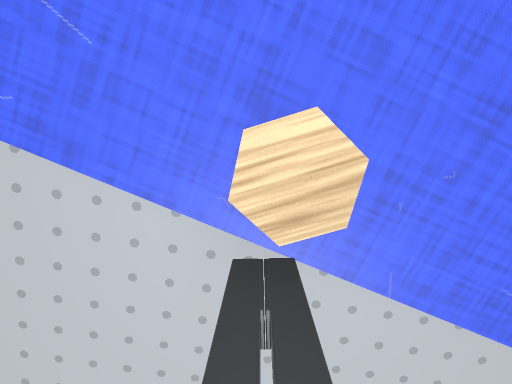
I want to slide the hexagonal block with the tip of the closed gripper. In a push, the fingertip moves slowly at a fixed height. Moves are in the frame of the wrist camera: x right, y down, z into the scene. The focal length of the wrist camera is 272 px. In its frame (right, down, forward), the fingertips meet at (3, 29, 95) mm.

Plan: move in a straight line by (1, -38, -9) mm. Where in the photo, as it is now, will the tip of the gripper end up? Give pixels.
(267, 162)

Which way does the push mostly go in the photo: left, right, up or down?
up

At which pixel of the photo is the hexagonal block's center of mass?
(290, 171)

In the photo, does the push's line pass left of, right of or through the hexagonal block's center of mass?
Left of it

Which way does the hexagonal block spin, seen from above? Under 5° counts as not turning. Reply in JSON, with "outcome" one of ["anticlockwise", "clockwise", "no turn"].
{"outcome": "clockwise"}
